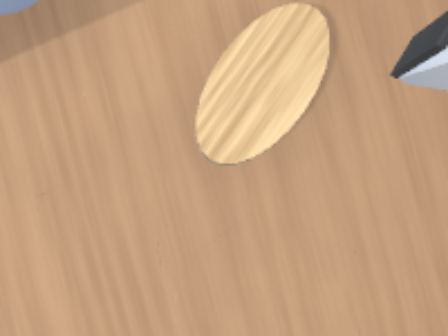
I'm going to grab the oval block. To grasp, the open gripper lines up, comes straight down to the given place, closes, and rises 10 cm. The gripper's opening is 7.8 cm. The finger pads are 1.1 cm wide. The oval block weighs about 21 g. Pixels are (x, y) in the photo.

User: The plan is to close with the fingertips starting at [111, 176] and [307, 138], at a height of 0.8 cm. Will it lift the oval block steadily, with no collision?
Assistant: No
